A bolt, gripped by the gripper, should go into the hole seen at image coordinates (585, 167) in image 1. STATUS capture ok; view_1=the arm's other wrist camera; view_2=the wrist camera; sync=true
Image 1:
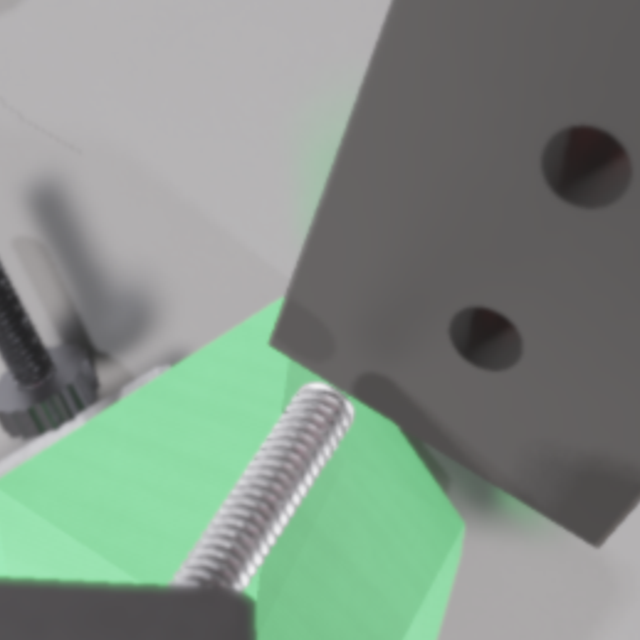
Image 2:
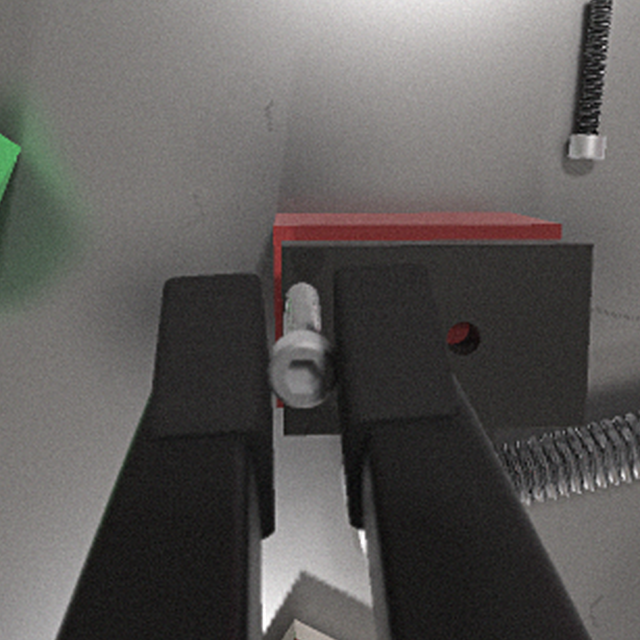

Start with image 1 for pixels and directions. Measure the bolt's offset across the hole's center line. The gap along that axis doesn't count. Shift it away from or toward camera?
Toward

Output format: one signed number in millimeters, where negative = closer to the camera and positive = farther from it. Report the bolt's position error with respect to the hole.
21.4

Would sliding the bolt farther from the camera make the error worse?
Yes

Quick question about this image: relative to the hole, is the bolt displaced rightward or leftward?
It's displaced leftward.

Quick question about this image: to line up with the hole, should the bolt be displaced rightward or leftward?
It should be displaced rightward.

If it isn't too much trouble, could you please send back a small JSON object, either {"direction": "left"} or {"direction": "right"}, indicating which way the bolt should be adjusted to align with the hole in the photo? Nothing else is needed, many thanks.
{"direction": "right"}

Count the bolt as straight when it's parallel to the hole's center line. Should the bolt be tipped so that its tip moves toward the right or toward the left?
Its tip should move toward the right.

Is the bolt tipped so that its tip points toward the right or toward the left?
Its tip points toward the left.
